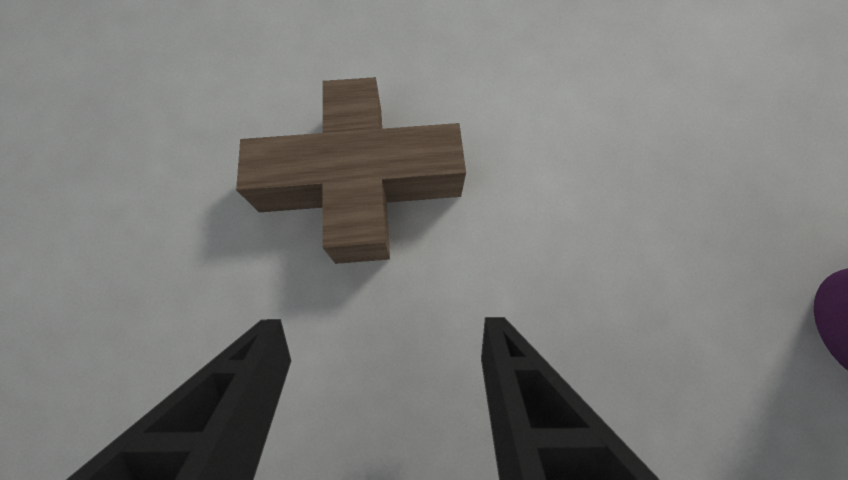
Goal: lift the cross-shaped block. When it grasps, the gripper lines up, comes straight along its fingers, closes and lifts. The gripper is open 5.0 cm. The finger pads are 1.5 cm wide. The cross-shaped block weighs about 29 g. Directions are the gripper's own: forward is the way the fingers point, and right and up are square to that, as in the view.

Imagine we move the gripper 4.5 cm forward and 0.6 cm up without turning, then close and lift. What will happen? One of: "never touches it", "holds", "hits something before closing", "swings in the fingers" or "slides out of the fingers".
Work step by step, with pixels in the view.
Open fingertips: (321, 231) and (465, 229)
Their height above the table: 1.1 cm
Way in: clear.
The fingers overlap it by 1.2 cm from their tips.
Width at the pads: 2.2 cm
Once gripped, the pads press on it about 5° from head-on.
Weight: about 29 g
Center of mass: (355, 169)
The pads can hold that.
Answer: holds

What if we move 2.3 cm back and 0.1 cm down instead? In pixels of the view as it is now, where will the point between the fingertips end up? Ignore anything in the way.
(375, 427)

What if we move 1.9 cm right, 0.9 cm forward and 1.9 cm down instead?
(453, 363)

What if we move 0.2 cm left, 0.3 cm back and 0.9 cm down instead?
(379, 371)

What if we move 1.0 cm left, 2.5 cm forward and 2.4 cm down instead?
(364, 336)

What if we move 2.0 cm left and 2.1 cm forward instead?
(324, 289)
